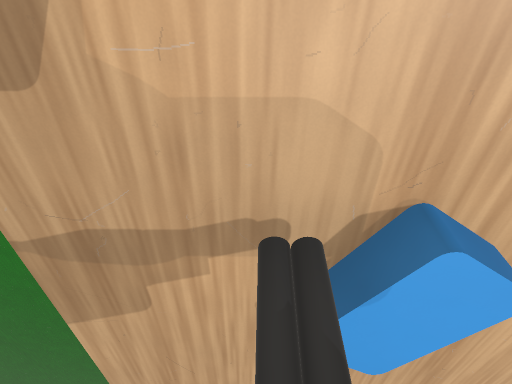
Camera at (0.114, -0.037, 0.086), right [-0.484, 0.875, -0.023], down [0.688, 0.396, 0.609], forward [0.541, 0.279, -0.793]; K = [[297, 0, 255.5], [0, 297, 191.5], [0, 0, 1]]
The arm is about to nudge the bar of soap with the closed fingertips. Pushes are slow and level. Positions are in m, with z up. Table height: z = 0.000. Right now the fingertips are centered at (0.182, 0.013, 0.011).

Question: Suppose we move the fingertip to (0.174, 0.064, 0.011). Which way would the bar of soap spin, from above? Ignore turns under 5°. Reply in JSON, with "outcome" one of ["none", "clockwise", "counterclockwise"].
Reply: {"outcome": "clockwise"}

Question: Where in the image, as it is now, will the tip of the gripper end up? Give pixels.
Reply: (406, 279)

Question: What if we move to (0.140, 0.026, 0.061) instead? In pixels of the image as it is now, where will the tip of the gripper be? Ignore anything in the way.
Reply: (509, 349)
